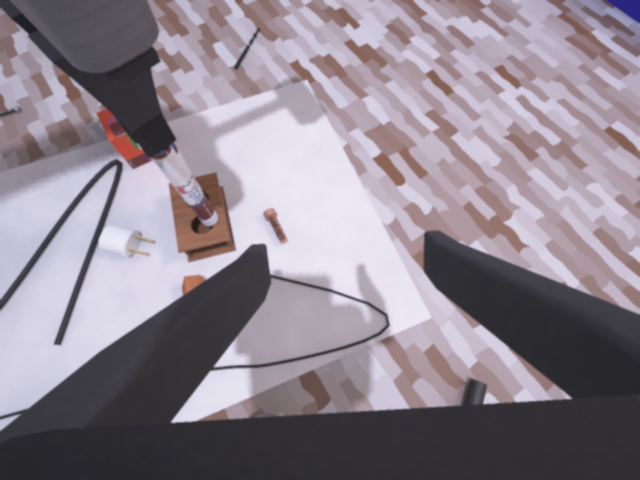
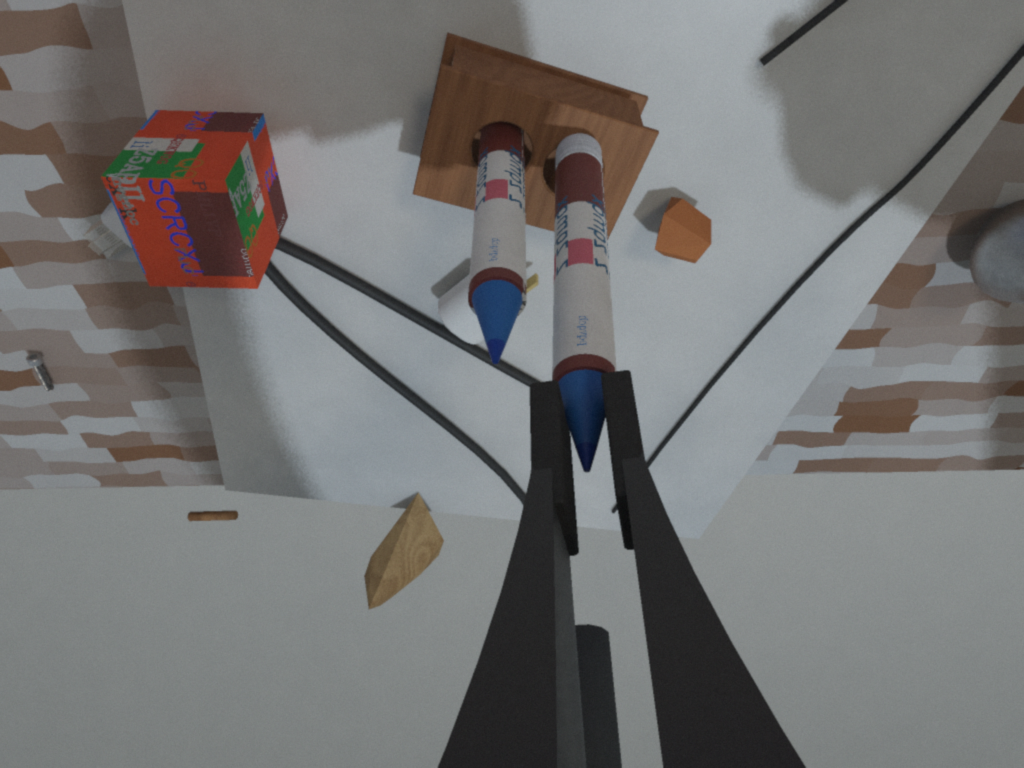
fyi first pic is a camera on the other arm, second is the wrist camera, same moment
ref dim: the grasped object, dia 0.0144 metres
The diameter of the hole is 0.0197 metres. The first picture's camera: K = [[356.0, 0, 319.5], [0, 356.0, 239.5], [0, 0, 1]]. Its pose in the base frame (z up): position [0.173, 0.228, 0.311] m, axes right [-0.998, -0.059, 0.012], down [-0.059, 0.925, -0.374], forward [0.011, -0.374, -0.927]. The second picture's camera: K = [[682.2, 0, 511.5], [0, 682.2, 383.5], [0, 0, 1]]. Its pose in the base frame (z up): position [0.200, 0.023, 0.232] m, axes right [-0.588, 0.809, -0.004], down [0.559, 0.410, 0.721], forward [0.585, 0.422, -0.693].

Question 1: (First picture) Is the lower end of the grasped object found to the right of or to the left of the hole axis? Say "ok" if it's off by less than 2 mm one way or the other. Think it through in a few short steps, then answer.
Leading end at (210, 219), hole at (202, 223)
Gap along the axis ≈ 2.3 mm
Pushed straight in, it lands at (210, 220)
Its miss has a component of 8.4 px right
Scale that way ≈ 1.15 px/mm
Offset = 8.4 / 1.15 = 7.3 mm
So: right
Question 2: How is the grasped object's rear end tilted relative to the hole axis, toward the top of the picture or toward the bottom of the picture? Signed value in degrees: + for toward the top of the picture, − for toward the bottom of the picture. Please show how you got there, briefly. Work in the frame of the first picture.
Leading end at (210, 219)
50 mm back along its center line: (188, 188)
If it were straight, that would be at (191, 190)
The difference has a component of 1.2 px toward the top of the picture
At about 1.2 px/mm, that's 1.2 / 1.2 = 1.0 mm
Its rear end leans asin(1.0 / 50) = 1° that way, so its leading end points toward the bottom of the picture
So: 1
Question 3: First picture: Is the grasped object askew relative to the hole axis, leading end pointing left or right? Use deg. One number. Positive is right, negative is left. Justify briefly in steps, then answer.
Leading end at (210, 219)
50 mm back along its center line: (188, 188)
If it were straight, that would be at (191, 190)
The difference has a component of 3.8 px left
At about 1.36 px/mm, that's 3.8 / 1.36 = 2.8 mm
Its rear end leans asin(2.8 / 50) = 3° that way, so its leading end points right
So: 3
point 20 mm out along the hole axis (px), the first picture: (194, 213)
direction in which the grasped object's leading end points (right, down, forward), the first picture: [0.04, 0.39, 0.92]
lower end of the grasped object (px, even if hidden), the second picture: (578, 153)
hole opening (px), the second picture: (572, 172)
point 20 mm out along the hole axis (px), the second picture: (576, 205)
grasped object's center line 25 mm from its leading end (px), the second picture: (579, 197)
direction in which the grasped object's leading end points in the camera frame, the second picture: [0.05, -0.74, 0.67]
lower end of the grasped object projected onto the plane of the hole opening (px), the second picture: (578, 149)
